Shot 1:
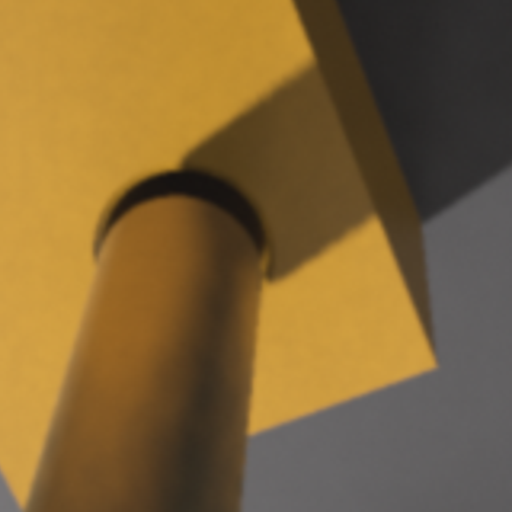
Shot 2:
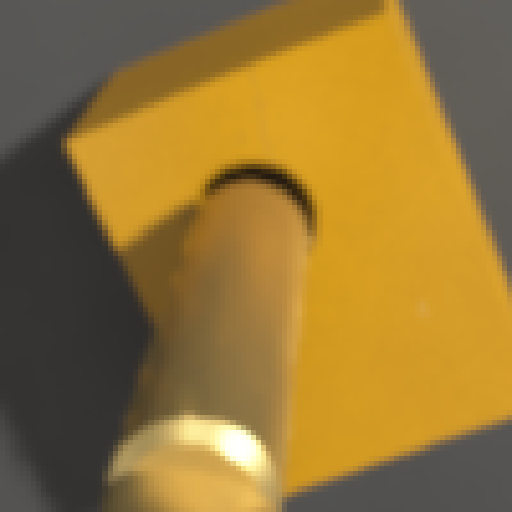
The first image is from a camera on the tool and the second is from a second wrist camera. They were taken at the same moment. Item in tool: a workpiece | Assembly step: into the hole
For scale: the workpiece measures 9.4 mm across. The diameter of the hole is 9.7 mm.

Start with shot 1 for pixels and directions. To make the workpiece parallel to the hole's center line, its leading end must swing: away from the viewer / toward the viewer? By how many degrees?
0.0°
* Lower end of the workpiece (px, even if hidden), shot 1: [181, 271]
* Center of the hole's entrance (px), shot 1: [184, 253]
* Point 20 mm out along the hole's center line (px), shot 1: [157, 393]
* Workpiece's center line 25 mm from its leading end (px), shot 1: [143, 464]
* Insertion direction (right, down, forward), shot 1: [0.00, -0.53, 0.85]
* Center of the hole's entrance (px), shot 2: [252, 223]
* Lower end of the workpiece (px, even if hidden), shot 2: [250, 234]
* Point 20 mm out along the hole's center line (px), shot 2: [231, 318]
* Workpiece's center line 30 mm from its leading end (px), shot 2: [213, 400]
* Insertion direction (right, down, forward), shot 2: [0.00, -0.51, 0.86]
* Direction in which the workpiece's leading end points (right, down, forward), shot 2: [0.00, -0.51, 0.86]
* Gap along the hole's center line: 3 mm
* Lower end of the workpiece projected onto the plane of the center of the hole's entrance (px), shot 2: [252, 222]
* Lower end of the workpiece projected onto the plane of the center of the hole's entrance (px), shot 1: [184, 253]
